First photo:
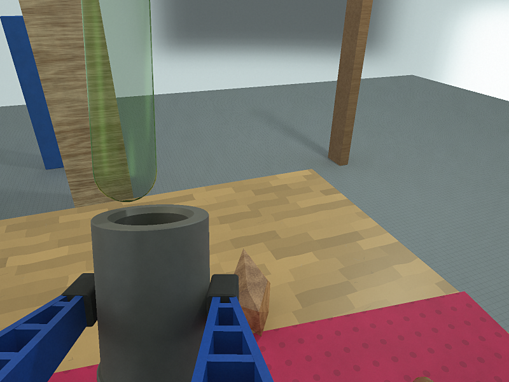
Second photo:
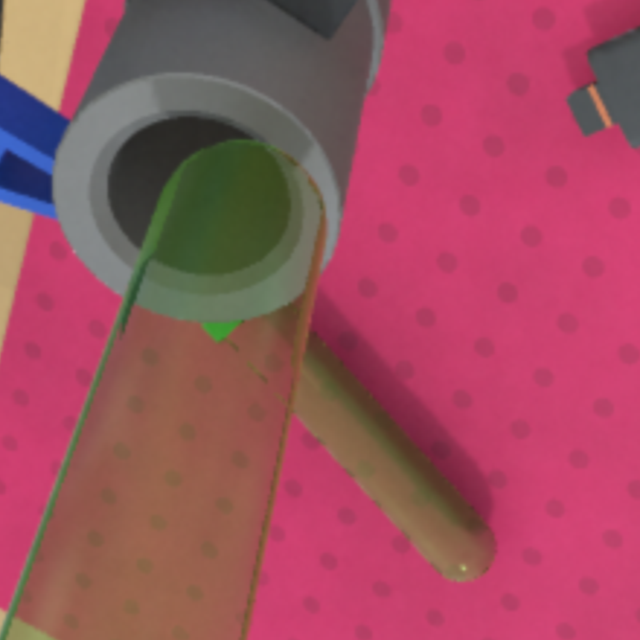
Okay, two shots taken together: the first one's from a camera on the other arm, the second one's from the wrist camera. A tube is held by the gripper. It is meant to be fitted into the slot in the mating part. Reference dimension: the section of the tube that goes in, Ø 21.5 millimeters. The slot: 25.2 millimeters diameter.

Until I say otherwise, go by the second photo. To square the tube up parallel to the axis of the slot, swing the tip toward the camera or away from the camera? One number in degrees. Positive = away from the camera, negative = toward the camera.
0

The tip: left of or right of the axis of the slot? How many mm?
Right, 6.4 mm

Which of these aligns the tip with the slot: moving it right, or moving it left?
Left

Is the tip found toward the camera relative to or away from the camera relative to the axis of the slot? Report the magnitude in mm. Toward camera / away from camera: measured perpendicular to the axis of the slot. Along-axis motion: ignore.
Toward, 8.7 mm

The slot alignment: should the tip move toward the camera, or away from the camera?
Away
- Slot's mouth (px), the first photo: (152, 214)
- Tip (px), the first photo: (127, 201)
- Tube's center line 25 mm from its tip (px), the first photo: (123, 130)
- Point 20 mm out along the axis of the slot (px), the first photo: (149, 157)
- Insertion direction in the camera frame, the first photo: [0.00, 0.99, 0.16]
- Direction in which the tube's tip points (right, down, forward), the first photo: [0.00, 0.99, 0.16]
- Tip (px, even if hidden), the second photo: (254, 183)
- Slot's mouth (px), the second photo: (196, 205)
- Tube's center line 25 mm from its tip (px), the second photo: (224, 288)
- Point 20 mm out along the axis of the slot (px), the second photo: (169, 287)
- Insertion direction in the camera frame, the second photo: [0.02, -0.58, 0.81]
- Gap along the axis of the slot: 4.1 mm
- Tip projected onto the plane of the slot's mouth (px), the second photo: (258, 168)
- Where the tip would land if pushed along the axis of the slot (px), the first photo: (128, 212)
